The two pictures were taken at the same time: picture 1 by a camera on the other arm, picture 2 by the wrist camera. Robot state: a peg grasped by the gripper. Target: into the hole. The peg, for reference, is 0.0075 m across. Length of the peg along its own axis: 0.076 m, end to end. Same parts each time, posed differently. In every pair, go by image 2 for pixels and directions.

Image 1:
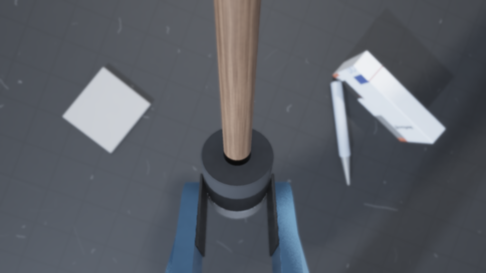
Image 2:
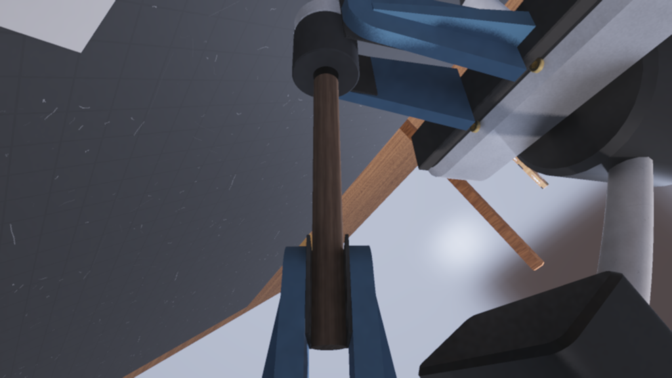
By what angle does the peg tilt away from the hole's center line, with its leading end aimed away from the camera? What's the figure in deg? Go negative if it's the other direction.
0

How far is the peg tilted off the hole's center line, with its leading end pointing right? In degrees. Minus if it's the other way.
0
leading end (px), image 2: [325, 82]
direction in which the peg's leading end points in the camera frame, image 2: [-0.02, -0.86, 0.50]

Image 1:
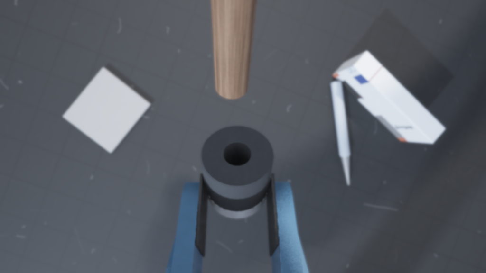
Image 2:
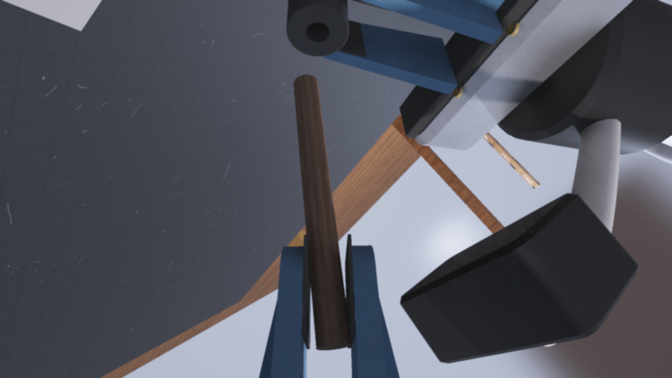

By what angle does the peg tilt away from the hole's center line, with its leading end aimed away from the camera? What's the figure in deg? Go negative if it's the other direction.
0

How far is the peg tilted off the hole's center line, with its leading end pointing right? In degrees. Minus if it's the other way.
-5
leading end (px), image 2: [305, 83]
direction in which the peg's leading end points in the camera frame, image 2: [-0.12, -0.86, 0.50]

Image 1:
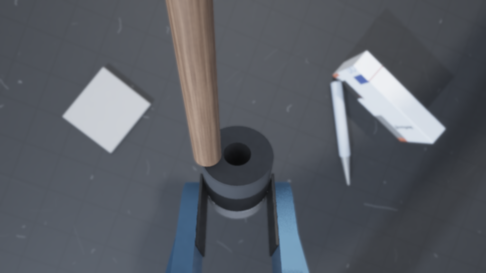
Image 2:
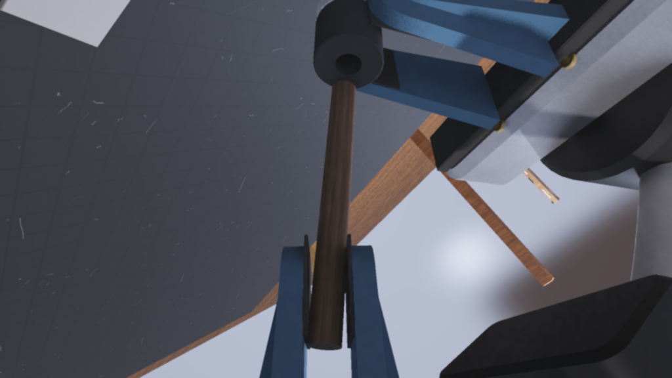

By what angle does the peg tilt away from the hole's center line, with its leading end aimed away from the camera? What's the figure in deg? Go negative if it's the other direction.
2

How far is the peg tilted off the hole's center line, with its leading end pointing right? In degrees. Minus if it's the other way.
3
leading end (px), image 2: [343, 89]
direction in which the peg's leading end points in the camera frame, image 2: [0.07, -0.84, 0.54]

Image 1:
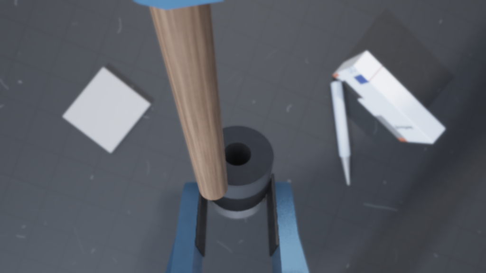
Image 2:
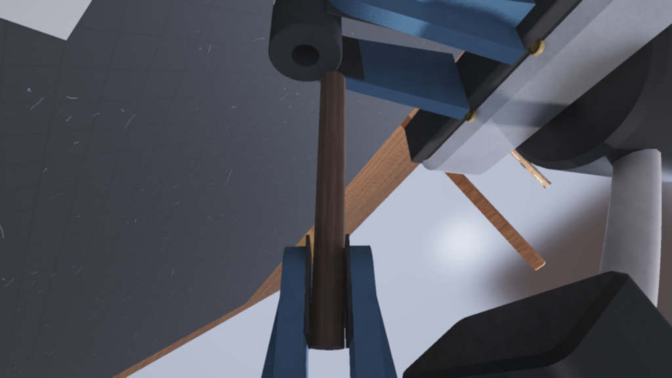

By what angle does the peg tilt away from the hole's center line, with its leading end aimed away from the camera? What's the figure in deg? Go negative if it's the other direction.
-1

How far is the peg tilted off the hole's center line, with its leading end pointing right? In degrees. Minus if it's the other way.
1
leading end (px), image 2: [333, 80]
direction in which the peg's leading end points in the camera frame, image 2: [0.01, -0.87, 0.49]

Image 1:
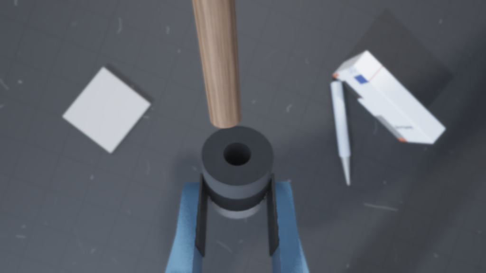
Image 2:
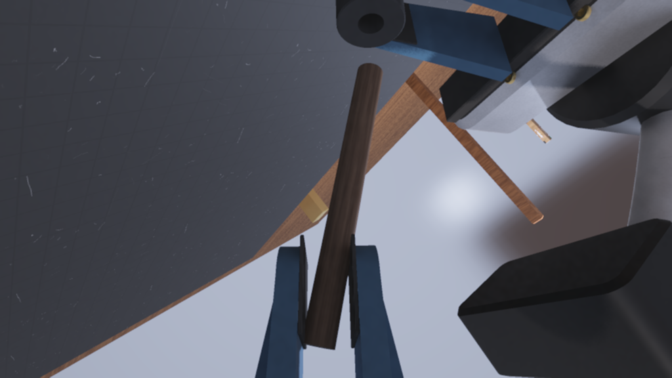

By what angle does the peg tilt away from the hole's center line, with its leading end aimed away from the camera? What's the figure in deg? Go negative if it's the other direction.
2

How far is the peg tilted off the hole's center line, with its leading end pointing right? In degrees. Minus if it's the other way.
11
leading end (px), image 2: [370, 72]
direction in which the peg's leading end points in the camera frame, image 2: [0.18, -0.89, 0.41]
